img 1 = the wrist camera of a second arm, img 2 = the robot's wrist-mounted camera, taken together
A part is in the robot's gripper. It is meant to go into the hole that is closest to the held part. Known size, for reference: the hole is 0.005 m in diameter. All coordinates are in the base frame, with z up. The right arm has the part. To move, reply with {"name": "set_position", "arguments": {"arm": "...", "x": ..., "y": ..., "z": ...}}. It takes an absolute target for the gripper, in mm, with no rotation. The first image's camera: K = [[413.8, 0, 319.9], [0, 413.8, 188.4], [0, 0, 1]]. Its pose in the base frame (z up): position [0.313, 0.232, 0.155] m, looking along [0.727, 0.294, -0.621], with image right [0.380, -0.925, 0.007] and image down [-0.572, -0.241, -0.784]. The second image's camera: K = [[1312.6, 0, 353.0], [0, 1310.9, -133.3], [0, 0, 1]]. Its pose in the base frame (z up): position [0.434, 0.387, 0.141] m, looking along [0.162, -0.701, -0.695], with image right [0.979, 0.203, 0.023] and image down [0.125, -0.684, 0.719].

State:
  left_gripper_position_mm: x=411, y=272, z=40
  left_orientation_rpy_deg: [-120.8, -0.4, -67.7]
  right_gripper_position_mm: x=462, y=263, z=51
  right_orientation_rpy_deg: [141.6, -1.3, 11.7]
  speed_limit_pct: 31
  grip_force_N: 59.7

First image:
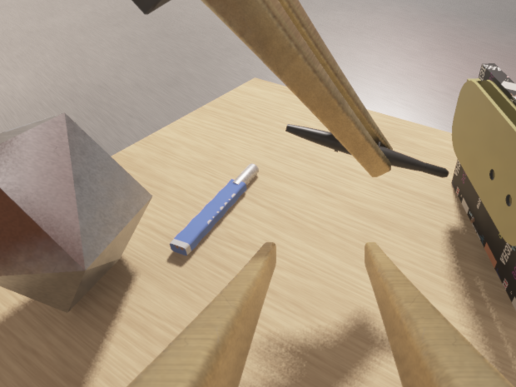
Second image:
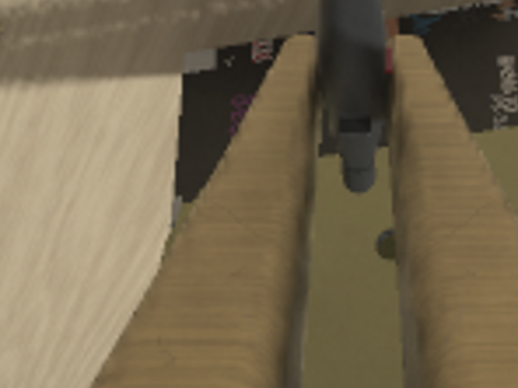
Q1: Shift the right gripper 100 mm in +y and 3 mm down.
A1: {"name": "set_position", "arguments": {"arm": "right", "x": 462, "y": 363, "z": 48}}

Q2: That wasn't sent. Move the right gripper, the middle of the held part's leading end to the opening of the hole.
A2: {"name": "set_position", "arguments": {"arm": "right", "x": 471, "y": 245, "z": 50}}

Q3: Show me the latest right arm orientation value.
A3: [141.6, -1.3, 11.7]
